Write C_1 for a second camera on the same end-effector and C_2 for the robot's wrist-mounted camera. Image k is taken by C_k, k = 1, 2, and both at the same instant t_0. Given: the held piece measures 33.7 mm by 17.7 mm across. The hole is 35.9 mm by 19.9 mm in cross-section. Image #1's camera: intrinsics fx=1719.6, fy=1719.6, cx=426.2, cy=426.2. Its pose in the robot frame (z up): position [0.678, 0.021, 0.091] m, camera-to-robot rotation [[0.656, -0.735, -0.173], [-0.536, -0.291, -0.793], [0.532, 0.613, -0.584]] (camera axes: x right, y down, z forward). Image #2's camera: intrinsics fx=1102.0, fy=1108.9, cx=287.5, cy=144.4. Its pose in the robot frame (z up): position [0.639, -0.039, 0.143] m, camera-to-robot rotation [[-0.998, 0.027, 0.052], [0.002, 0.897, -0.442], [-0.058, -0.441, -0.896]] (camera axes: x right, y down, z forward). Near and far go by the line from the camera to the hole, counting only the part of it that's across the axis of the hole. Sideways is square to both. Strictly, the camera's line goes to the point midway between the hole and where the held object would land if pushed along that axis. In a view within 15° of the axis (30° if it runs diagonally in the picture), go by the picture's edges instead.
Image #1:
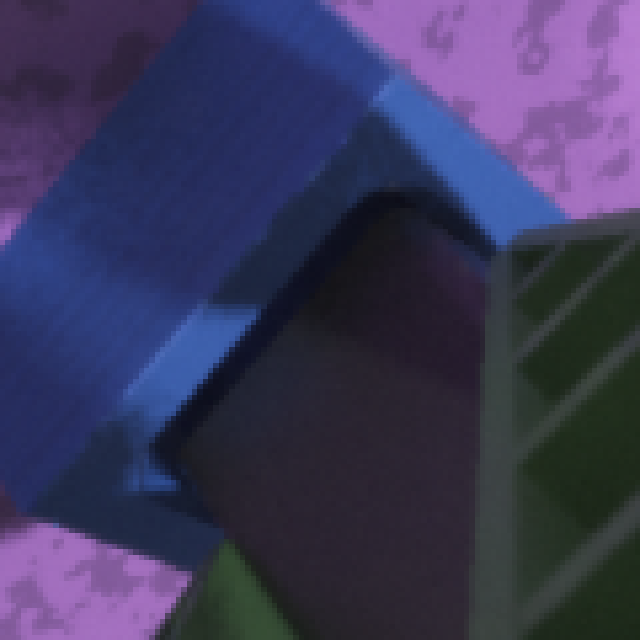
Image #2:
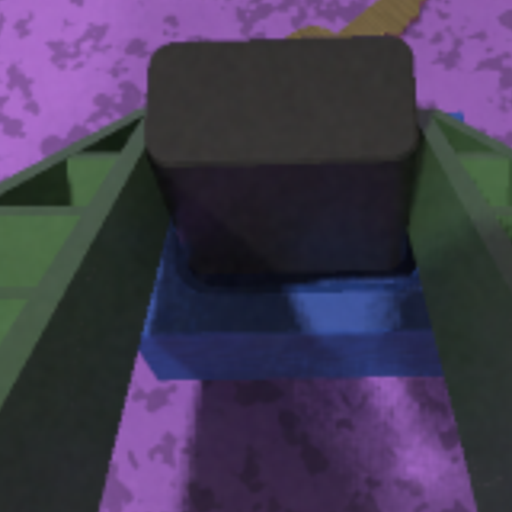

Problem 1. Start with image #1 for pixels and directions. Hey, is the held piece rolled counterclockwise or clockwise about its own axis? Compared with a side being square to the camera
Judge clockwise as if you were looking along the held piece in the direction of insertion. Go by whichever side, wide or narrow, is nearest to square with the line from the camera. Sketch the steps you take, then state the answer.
Across its leading end, its midline runs from [224, 484] to [443, 234]
Square to the camera, that would run from [202, 470] to [461, 253]
So it's rolled about 14° counterclockwise
Answer: counterclockwise
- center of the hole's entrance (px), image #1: [324, 368]
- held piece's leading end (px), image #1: [331, 361]
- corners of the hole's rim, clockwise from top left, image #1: [388, 186], [498, 267], [268, 528], [139, 476]
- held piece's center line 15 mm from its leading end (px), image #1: [413, 458]
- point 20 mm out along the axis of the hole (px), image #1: [434, 500]
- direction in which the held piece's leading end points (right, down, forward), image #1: [-0.53, -0.61, 0.58]
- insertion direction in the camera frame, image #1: [-0.53, -0.61, 0.58]
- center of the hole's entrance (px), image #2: [302, 219]
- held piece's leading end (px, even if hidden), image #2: [295, 219]
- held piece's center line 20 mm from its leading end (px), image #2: [288, 164]
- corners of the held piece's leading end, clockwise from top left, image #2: [193, 172], [398, 167], [403, 267], [189, 272]
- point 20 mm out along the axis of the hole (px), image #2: [295, 164]
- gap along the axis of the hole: 0.2 mm
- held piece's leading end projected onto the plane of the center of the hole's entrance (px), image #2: [295, 219]
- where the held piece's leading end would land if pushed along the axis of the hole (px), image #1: [330, 360]
